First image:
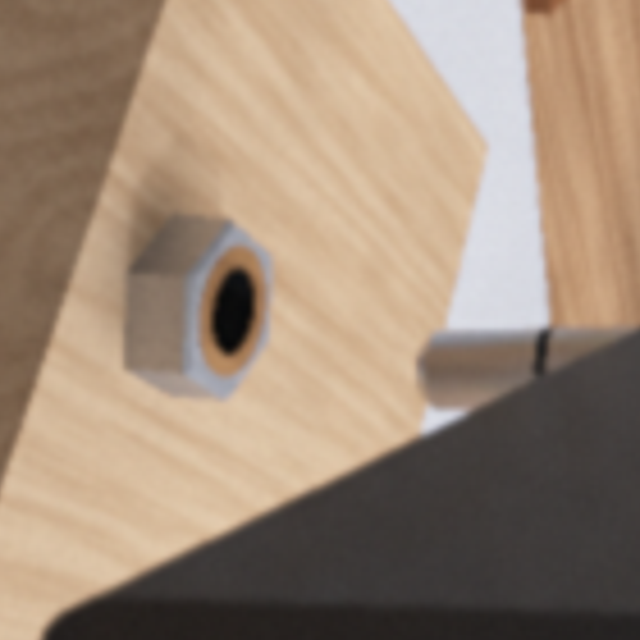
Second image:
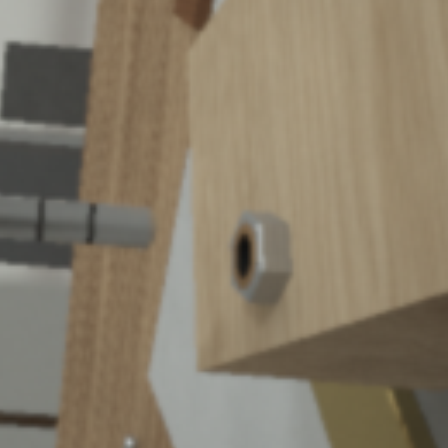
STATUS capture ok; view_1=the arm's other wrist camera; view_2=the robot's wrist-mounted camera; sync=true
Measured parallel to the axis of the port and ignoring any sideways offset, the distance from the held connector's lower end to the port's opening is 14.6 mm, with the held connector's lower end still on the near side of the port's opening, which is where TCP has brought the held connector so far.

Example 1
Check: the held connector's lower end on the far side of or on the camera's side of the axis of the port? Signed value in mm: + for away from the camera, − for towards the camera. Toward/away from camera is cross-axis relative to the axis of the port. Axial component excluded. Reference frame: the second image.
-2.2

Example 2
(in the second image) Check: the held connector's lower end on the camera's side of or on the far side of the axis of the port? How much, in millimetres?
camera's side, 2.2 mm

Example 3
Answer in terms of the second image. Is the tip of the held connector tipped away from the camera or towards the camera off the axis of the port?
towards
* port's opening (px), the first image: [233, 311]
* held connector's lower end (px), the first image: [424, 371]
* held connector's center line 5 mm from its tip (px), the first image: [490, 369]
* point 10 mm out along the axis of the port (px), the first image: [364, 322]
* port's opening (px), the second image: [243, 255]
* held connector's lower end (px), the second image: [154, 228]
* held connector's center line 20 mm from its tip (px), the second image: [21, 218]
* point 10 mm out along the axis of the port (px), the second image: [179, 250]
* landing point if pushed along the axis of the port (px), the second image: [250, 237]
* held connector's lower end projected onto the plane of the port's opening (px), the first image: [235, 355]

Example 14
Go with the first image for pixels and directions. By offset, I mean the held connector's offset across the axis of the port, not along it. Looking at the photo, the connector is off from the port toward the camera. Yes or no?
No
